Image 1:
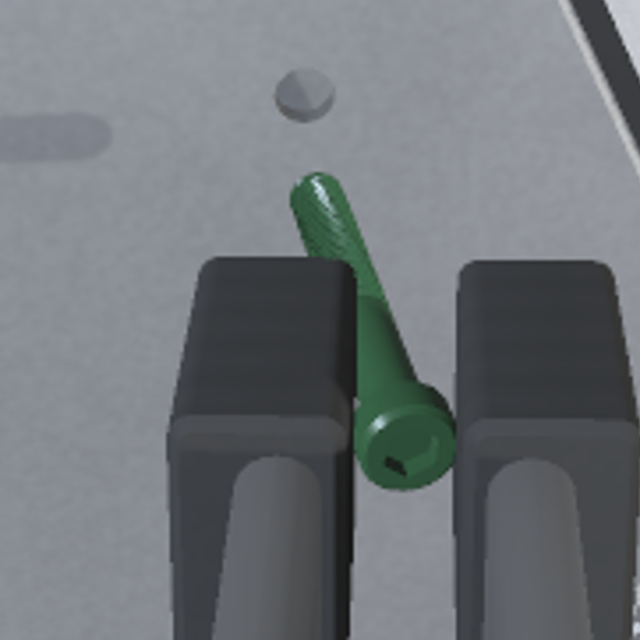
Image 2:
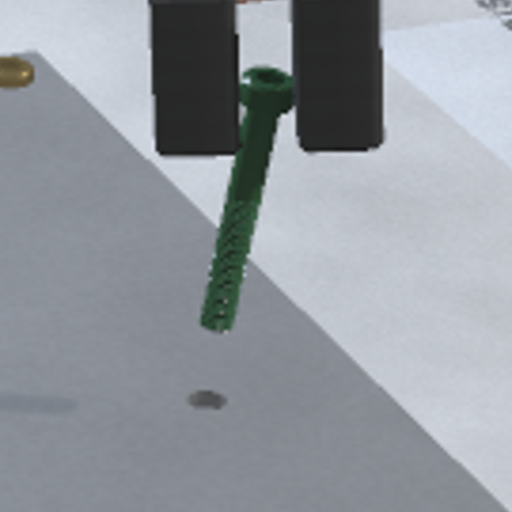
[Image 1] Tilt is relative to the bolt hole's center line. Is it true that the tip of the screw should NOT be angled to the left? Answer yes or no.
yes
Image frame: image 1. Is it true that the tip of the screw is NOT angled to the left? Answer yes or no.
no
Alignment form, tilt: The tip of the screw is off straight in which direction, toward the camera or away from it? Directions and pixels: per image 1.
The tip is off straight by 2.7° toward the camera.
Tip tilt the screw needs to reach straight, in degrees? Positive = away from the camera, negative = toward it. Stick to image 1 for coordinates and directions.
+2.7°
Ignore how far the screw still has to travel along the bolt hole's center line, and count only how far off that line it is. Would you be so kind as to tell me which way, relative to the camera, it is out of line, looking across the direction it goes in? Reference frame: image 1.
Away from the camera
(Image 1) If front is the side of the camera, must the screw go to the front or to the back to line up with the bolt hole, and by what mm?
To the front, 2.1 mm.
